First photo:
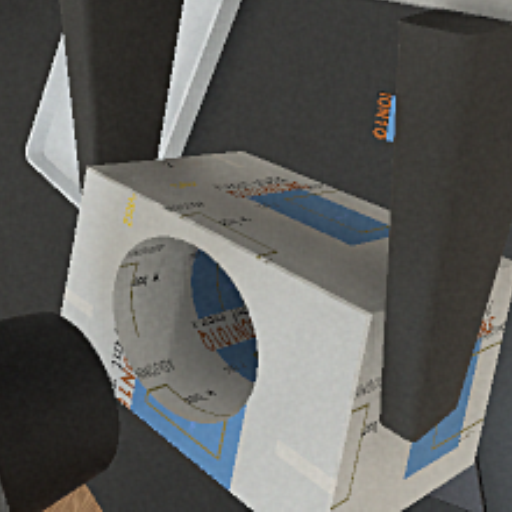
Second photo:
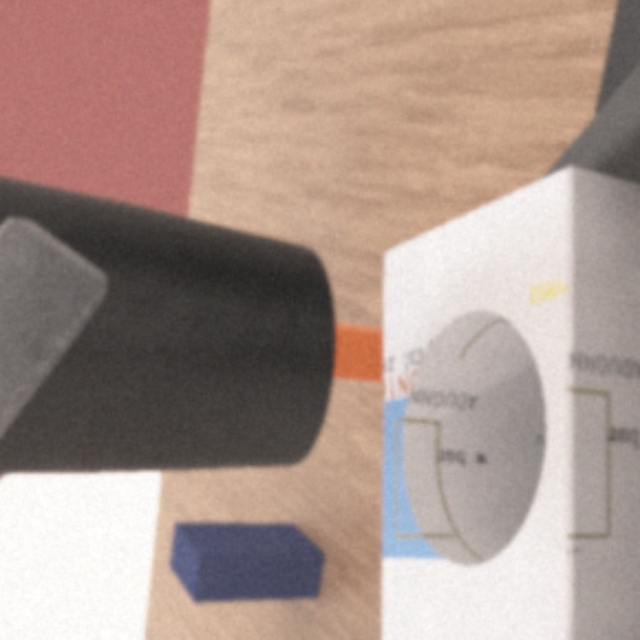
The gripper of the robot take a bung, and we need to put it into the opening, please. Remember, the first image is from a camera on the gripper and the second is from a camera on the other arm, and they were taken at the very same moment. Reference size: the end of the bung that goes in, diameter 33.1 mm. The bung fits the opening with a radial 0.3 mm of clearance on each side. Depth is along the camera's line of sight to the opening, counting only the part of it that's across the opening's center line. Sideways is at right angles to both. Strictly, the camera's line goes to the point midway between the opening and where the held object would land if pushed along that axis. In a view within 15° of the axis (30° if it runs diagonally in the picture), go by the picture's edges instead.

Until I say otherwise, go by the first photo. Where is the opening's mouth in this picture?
(178,326)
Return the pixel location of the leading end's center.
(61,391)
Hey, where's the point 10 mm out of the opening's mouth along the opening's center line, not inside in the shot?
(145,336)
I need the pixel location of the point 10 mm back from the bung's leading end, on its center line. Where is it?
(24,406)
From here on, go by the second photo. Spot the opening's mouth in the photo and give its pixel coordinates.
(467,439)
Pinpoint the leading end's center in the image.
(293,357)
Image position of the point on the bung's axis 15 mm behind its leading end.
(180,346)
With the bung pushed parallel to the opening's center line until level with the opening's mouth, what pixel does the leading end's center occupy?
(402,370)
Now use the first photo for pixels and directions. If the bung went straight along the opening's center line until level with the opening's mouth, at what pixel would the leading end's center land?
(119,372)
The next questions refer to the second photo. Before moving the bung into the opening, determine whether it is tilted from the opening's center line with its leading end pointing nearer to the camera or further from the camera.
Nearer
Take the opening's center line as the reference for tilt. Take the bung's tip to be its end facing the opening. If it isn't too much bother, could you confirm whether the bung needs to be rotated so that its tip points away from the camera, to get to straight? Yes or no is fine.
Yes
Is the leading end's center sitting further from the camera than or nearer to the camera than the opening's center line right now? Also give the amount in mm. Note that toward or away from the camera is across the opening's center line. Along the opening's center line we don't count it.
Further, 18.6 mm
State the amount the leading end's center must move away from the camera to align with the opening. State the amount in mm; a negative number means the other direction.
-18.6
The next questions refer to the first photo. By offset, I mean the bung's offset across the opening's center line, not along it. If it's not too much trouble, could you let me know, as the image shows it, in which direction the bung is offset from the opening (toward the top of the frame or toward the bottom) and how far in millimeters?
Toward the bottom of the frame, 4.8 mm
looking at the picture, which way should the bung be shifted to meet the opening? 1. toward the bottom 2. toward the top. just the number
2
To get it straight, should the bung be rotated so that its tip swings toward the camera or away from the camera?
Away from the camera
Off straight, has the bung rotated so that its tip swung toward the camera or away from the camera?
Toward the camera
